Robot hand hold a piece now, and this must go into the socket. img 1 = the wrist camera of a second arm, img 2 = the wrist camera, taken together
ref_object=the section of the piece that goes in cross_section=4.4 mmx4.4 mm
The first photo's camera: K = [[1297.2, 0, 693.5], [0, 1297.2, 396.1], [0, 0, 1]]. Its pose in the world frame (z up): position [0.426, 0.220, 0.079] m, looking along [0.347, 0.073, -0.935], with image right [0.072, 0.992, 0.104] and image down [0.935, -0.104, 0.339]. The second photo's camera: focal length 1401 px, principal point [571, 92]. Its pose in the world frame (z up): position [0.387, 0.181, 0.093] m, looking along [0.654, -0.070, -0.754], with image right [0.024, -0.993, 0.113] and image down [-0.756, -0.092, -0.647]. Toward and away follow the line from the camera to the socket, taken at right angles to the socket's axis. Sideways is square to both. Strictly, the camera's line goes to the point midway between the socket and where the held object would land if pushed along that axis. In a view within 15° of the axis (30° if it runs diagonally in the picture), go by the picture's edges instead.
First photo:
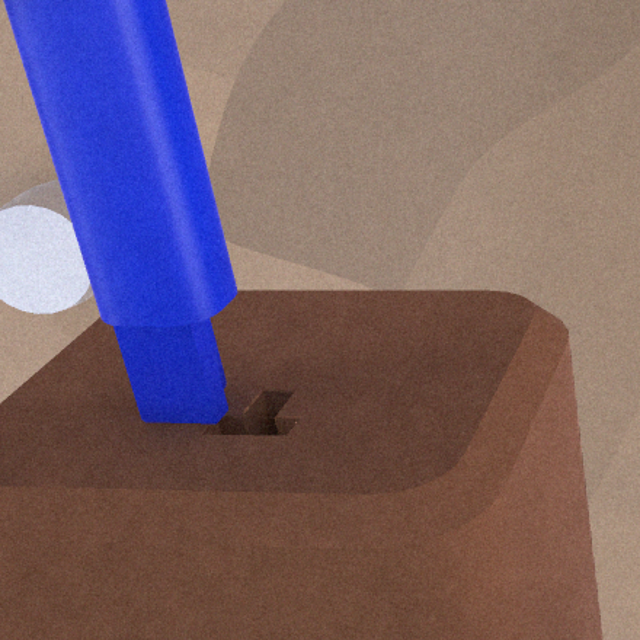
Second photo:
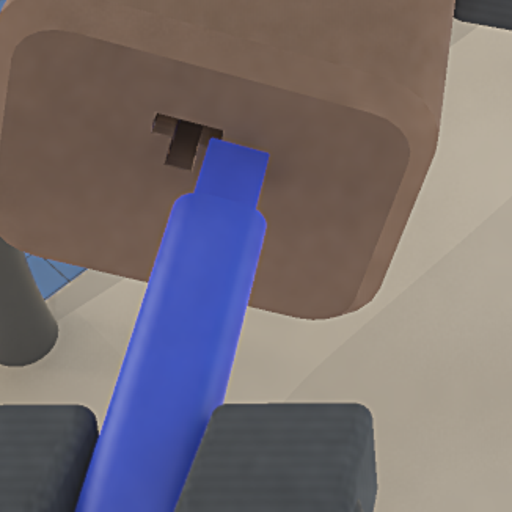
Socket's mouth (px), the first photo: [261, 411]
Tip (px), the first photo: [198, 404]
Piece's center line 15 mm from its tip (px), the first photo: [126, 144]
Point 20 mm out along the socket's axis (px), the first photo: [170, 48]
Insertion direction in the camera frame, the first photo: [0.05, 0.87, 0.49]
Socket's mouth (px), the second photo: [183, 145]
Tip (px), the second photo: [234, 164]
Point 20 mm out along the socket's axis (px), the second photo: [112, 362]
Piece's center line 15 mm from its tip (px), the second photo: [190, 321]
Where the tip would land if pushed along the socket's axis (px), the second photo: [234, 163]
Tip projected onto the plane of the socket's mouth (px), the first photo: [199, 406]
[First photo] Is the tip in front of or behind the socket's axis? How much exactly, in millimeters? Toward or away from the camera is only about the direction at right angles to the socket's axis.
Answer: 2.4 mm behind
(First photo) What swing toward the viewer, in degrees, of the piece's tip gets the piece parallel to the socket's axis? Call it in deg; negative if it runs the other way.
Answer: 0
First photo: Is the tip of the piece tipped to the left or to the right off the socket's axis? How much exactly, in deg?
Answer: 0°
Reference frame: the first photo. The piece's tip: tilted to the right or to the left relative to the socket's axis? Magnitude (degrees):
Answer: 0°
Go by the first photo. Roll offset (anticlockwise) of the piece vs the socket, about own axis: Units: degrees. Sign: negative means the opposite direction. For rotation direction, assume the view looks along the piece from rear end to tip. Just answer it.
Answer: -1
